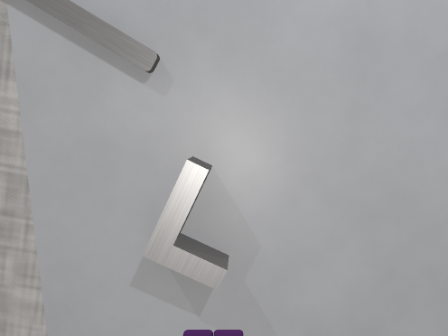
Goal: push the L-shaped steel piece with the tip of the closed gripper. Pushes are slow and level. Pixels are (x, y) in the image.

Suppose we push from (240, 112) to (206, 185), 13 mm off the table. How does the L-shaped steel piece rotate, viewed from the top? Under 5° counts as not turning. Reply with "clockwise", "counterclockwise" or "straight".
straight
